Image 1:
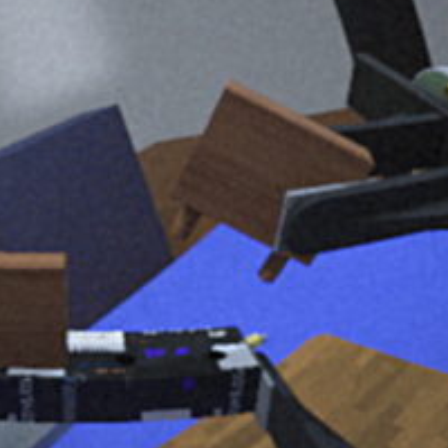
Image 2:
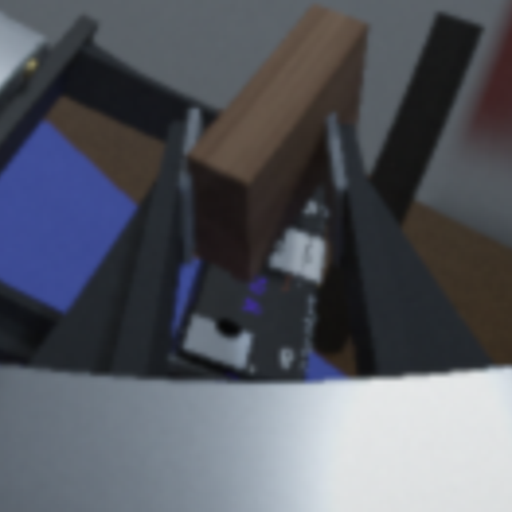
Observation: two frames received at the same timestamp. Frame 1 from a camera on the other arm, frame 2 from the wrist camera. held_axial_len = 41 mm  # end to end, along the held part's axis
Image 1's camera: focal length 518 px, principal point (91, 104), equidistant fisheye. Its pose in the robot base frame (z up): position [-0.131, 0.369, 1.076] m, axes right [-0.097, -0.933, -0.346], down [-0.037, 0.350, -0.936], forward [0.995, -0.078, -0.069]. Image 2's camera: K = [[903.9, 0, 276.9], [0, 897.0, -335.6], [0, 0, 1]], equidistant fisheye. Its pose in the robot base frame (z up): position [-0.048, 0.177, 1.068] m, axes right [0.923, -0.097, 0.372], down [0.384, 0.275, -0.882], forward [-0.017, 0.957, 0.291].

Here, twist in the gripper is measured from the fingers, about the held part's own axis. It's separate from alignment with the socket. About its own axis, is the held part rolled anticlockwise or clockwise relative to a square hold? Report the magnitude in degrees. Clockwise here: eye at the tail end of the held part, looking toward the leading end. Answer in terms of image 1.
Clockwise, 30.4 degrees
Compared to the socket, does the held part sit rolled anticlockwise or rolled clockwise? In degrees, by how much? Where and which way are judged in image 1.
Clockwise, 19.0 degrees
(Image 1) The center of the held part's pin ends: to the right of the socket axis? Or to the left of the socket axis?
Right
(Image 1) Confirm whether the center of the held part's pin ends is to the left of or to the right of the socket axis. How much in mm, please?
Right, 11.6 mm
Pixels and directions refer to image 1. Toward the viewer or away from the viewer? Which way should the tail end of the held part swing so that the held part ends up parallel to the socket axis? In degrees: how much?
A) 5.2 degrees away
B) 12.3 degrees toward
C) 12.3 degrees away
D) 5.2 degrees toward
C
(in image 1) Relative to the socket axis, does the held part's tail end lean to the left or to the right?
Right
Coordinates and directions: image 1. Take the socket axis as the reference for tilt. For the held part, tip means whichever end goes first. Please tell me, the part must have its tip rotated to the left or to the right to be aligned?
To the right.
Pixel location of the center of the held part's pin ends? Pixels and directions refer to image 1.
(222, 256)
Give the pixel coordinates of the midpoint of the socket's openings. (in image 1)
(171, 358)
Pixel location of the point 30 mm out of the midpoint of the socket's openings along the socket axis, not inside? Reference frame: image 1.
(177, 258)
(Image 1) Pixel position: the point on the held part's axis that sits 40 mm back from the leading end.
(300, 122)
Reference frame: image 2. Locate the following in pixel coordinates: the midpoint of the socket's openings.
(238, 291)
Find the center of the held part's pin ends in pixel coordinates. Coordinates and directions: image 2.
(280, 223)
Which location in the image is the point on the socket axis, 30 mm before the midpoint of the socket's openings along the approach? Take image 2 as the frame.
(291, 191)
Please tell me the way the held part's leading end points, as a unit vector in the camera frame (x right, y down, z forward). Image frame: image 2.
[-0.01, 0.93, 0.37]
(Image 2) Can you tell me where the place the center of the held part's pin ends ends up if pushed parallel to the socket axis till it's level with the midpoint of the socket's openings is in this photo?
(225, 324)
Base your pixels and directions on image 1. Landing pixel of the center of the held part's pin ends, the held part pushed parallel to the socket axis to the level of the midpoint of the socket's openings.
(214, 356)
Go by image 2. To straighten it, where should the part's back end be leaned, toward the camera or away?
It should be leaned away from the camera.
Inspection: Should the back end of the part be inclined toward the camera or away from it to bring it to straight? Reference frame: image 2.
The back end should be inclined 24.1° away from the camera.
